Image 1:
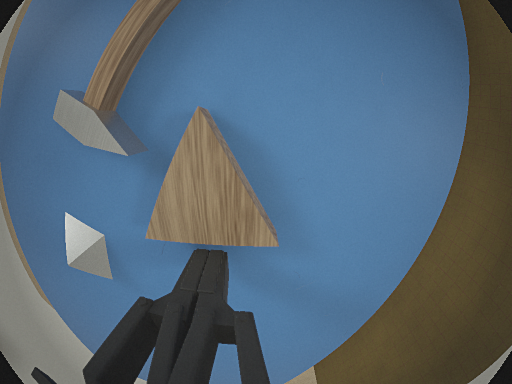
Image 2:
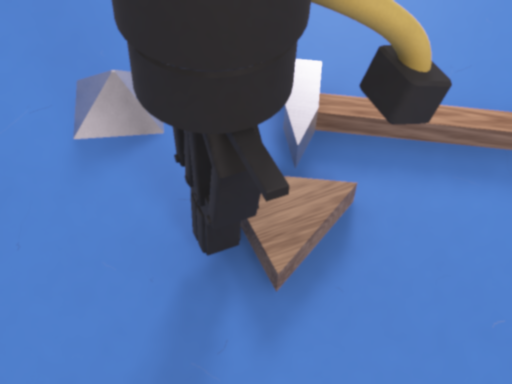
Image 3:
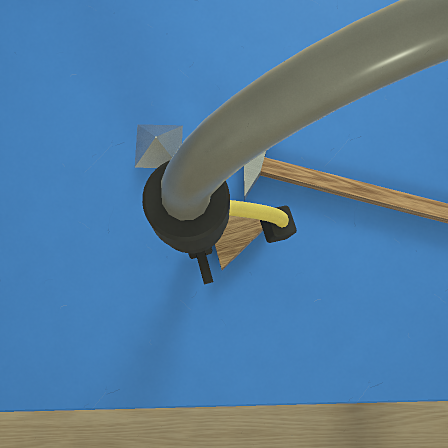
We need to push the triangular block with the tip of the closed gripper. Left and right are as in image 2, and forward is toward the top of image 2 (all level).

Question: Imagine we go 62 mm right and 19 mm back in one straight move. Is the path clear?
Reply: No
